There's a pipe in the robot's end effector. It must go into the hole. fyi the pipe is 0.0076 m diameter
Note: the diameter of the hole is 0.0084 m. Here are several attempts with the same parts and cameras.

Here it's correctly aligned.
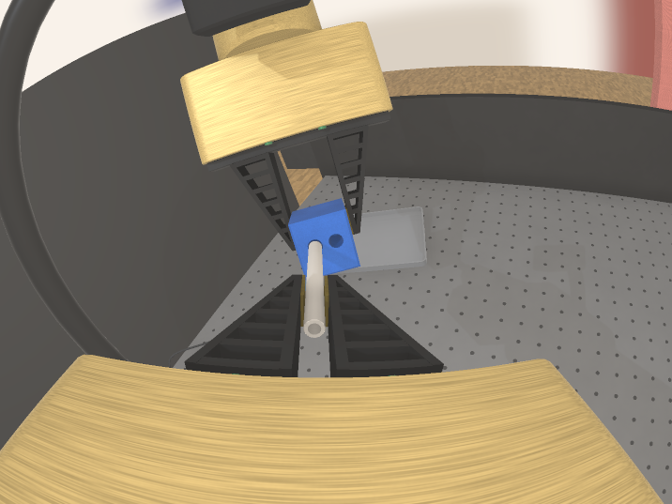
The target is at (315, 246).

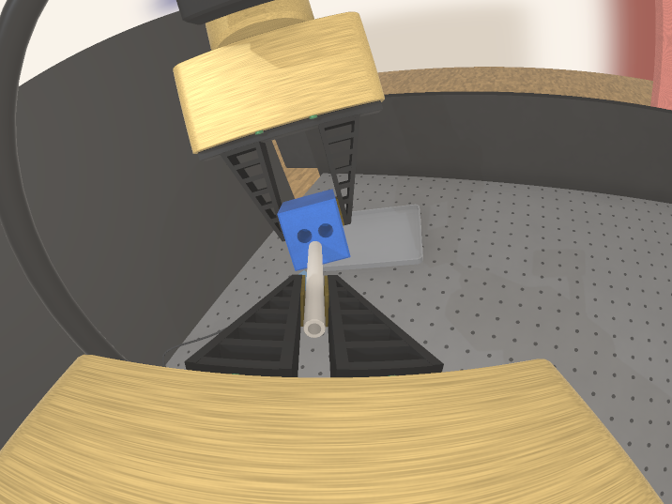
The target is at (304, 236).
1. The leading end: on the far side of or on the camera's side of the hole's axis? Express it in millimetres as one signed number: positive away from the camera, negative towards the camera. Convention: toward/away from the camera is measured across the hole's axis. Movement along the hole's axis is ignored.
6
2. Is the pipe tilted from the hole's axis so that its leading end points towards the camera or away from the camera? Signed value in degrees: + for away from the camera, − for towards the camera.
0
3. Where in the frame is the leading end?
(315, 247)
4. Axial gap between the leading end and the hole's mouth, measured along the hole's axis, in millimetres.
0 mm

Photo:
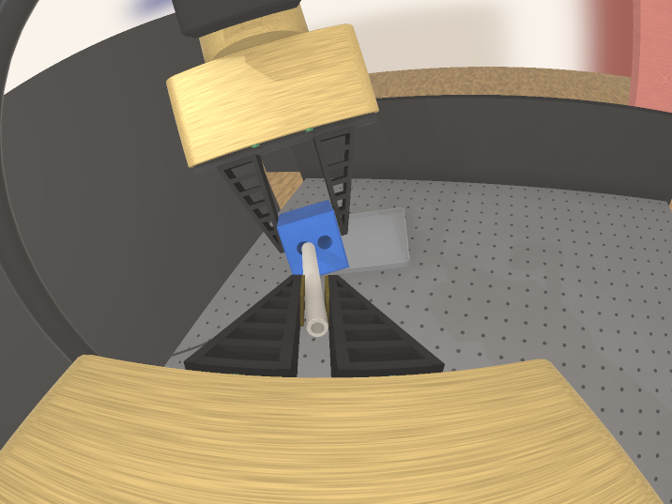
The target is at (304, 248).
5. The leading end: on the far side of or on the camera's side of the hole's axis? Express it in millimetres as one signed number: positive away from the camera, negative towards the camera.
0
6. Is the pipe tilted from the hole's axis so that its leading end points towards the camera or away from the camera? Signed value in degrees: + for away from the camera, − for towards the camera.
0
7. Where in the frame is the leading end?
(308, 248)
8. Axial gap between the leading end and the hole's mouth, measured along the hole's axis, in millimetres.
1 mm

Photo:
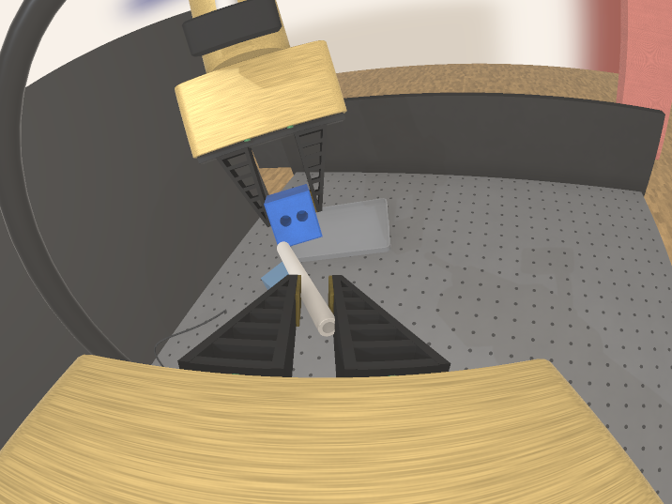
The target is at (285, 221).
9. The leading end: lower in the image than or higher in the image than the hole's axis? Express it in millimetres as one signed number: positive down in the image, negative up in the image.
1
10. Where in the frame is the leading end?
(283, 247)
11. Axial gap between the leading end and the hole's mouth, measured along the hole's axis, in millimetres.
Can't tell exactly when looking along the axis: about 35 to 61 mm. A side view would settle it.

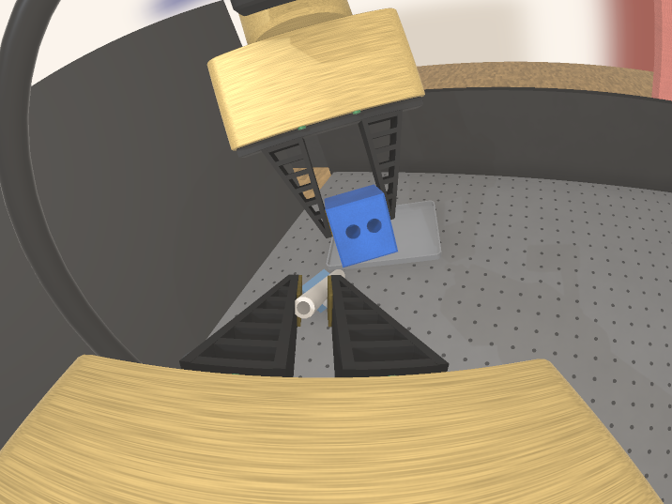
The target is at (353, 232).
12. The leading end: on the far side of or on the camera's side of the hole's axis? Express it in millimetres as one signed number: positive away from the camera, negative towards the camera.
23
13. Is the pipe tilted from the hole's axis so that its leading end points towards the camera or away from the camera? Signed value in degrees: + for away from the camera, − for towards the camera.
19
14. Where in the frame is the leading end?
(338, 275)
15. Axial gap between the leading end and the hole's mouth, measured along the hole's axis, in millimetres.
2 mm

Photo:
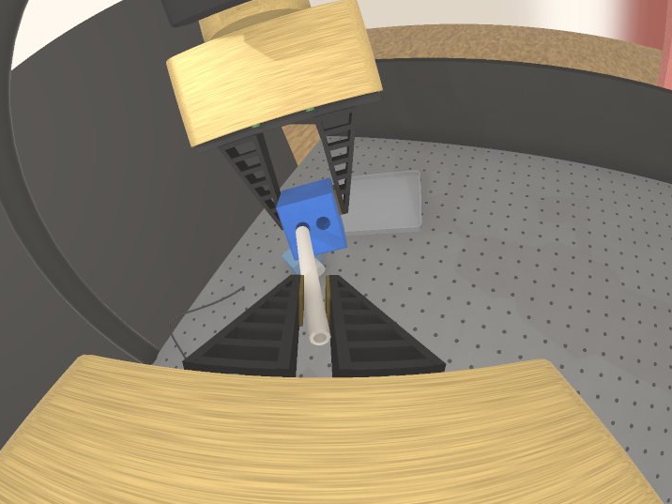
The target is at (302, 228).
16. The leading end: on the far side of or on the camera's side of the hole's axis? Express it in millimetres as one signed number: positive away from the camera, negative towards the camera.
-2
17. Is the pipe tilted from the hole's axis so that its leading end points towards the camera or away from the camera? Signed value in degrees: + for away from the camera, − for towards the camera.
-1
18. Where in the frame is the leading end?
(302, 232)
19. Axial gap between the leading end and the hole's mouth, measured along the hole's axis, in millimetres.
9 mm

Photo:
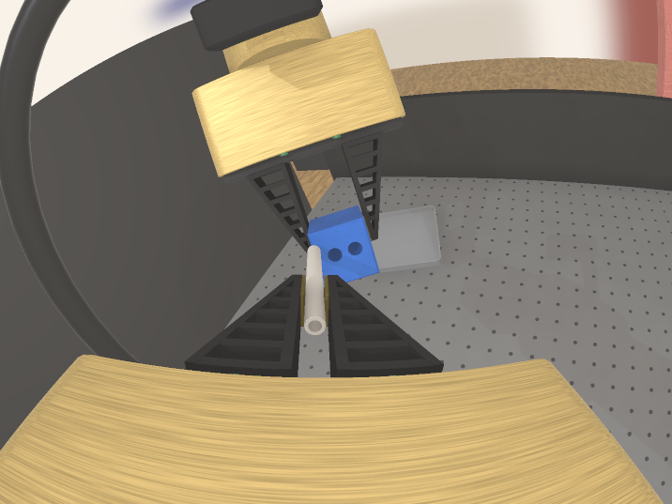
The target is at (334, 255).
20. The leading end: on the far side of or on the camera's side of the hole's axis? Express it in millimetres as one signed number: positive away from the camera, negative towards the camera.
-3
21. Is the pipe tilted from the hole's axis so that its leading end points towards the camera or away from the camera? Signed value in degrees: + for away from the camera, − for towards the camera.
2
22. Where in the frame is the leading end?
(314, 251)
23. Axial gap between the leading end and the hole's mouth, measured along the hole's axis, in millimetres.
2 mm

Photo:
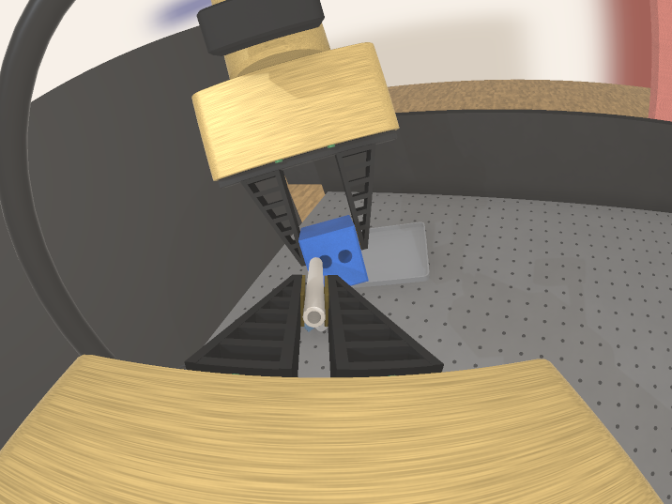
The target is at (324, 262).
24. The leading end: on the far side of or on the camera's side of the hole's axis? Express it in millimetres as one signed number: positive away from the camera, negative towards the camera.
-1
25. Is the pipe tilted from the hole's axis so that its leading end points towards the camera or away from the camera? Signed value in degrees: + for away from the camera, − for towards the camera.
7
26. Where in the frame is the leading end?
(315, 263)
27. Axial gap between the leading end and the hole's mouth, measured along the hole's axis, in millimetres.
4 mm
